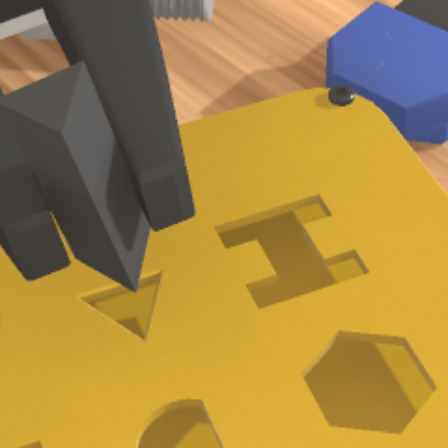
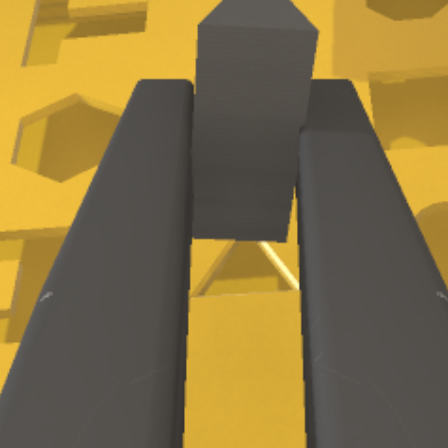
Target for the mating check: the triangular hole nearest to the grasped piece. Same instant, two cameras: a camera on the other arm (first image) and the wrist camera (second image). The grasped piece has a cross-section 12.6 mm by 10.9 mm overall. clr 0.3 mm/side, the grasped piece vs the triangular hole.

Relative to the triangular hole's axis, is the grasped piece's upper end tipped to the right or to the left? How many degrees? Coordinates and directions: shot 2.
11° right
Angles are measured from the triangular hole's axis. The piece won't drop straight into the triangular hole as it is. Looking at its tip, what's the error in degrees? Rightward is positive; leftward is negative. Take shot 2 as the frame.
-11°
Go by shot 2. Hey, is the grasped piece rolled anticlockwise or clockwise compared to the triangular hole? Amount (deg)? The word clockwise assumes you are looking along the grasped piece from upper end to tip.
0°
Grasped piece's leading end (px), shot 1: (120, 258)
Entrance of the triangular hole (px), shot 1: (127, 301)
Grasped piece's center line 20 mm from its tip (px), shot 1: (80, 172)
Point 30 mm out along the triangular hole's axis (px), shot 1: (106, 161)
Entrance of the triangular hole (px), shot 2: (246, 267)
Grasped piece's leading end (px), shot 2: (236, 218)
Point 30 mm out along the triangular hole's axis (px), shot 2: (215, 108)
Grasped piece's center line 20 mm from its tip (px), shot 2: (248, 105)
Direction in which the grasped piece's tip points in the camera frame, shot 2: [-0.07, 0.73, 0.68]
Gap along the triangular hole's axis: 10.1 mm
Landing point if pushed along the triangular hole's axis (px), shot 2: (246, 266)
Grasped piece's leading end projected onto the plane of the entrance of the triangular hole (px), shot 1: (127, 301)
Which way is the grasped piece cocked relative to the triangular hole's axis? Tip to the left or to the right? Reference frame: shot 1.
Right
